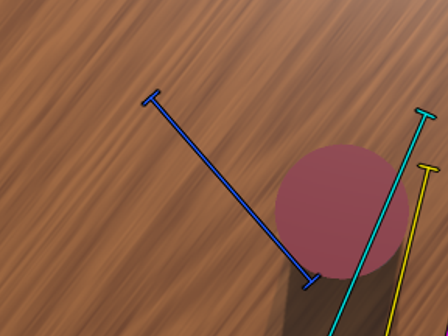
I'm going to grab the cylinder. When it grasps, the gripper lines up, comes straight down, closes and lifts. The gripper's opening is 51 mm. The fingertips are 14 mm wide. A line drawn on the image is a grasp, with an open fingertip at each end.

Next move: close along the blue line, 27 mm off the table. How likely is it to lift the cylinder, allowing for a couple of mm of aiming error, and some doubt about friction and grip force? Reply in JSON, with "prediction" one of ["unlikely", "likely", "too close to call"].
{"prediction": "unlikely"}
